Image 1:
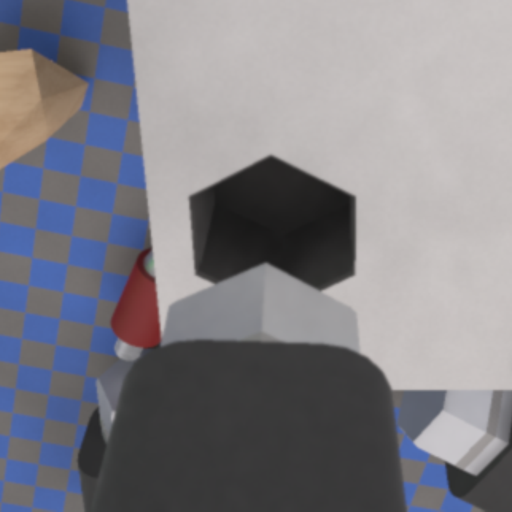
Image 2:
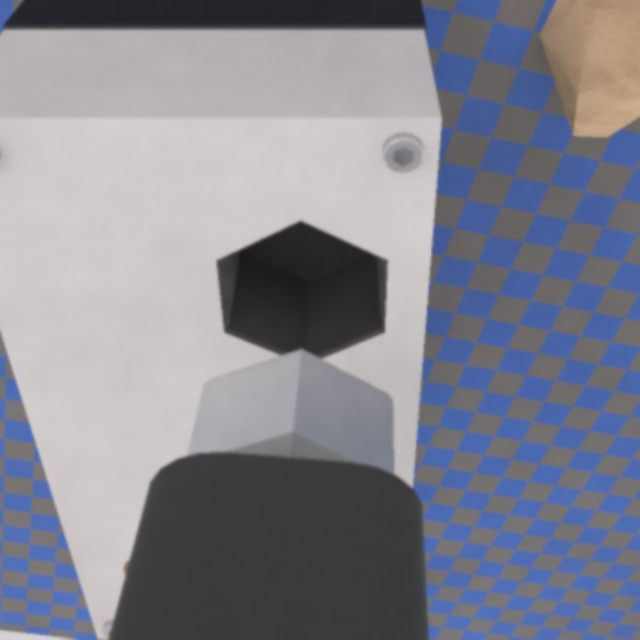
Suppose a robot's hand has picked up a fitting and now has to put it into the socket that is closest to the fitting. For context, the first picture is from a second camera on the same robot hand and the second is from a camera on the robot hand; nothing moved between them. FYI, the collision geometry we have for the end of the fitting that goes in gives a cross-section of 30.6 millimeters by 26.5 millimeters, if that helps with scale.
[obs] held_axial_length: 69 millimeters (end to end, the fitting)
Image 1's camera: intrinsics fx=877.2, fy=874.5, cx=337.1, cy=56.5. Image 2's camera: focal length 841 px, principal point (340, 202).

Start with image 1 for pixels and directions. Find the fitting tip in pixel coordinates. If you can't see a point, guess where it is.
(261, 344)
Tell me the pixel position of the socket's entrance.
(273, 236)
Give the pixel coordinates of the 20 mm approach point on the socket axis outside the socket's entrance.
(265, 313)
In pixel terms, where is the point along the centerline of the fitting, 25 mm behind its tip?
(253, 490)
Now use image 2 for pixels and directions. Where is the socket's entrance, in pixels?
(303, 297)
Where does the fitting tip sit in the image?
(296, 420)
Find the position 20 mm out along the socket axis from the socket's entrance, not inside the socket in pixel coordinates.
(298, 385)
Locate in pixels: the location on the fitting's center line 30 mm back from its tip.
(275, 623)
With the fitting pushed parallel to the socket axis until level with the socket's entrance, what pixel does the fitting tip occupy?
(303, 297)
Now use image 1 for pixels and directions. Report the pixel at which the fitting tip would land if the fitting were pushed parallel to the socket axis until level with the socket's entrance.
(273, 236)
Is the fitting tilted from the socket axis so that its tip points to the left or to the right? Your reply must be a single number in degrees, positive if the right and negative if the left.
-2
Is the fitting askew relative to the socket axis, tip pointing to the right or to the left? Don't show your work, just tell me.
left
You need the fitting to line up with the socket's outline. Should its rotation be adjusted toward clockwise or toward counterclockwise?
It should be adjusted toward counterclockwise.
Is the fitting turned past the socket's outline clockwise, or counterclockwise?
clockwise
